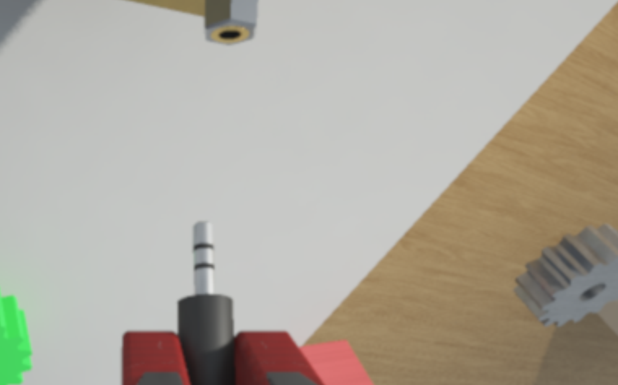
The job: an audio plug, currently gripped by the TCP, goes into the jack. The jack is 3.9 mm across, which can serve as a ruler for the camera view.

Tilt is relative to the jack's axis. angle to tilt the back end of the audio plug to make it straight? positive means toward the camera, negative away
-17°
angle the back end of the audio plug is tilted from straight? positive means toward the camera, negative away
+17°
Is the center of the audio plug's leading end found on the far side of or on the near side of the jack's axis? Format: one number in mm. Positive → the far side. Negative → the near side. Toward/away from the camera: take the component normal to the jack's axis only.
-2
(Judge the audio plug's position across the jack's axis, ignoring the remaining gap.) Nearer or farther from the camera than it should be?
nearer
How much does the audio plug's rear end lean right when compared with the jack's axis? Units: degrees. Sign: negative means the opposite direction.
4
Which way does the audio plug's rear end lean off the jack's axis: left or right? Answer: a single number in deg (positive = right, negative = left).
4
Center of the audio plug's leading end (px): (202, 223)
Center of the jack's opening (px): (229, 34)
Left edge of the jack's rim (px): (218, 35)
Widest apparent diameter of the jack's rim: 23 px
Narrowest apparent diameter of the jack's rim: 10 px
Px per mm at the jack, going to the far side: 2.6
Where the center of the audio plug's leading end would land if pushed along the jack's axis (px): (211, 31)
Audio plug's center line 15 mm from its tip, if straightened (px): (198, 310)
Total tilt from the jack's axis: 17 deg
